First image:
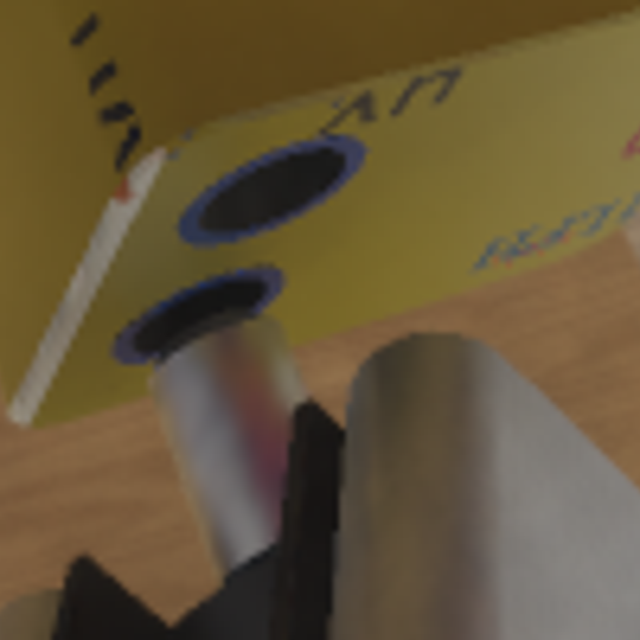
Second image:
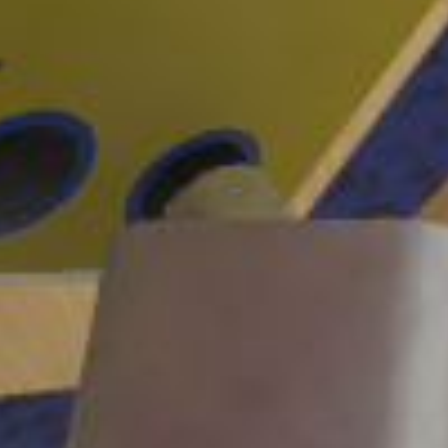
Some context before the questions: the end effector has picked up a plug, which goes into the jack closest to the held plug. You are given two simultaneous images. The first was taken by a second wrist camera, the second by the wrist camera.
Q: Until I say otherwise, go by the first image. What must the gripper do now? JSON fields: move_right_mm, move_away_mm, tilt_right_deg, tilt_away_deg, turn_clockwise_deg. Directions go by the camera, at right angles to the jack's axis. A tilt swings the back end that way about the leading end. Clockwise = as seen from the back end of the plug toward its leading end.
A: {"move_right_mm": -0.1, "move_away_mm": 0.1, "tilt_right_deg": 0, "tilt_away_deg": 0, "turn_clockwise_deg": 0}
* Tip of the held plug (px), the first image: (208, 334)
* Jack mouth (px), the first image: (199, 315)
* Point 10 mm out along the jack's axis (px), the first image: (262, 482)
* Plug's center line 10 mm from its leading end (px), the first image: (271, 504)
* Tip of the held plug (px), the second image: (203, 196)
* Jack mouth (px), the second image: (194, 185)
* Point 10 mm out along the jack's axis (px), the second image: (271, 280)
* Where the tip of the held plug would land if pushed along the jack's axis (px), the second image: (194, 184)
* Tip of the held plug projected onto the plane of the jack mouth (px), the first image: (200, 314)
